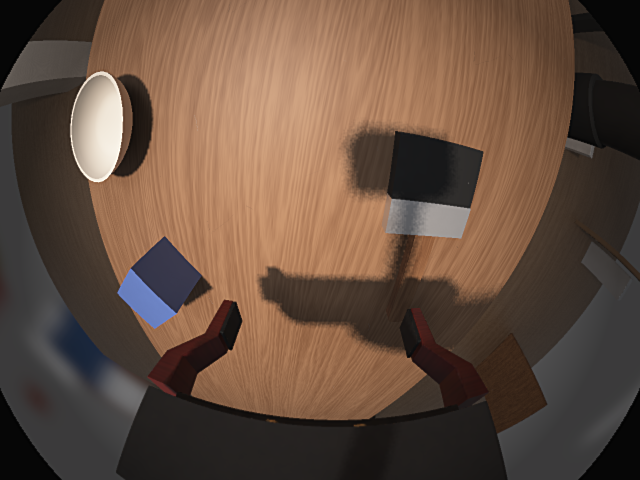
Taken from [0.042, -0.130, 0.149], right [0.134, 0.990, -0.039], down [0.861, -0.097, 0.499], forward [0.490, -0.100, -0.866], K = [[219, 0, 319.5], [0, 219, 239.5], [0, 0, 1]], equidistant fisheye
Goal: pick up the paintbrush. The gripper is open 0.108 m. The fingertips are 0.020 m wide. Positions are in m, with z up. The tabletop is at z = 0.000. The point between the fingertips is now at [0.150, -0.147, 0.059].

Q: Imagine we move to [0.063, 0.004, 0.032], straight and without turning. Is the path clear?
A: Yes

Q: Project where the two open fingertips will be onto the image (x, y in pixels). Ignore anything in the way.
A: [466, 144] and [557, 177]

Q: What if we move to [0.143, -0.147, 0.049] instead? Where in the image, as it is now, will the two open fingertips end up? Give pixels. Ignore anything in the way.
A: [241, 293] and [400, 299]

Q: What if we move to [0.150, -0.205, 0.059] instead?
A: [177, 308] and [315, 326]

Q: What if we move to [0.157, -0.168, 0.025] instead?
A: [233, 286] and [366, 294]

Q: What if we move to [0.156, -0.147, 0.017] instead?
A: [258, 279] and [389, 284]

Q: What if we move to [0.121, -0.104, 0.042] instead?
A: [296, 257] and [458, 261]

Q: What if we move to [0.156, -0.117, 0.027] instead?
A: [292, 284] and [427, 287]

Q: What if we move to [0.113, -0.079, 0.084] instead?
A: [340, 292] and [522, 285]
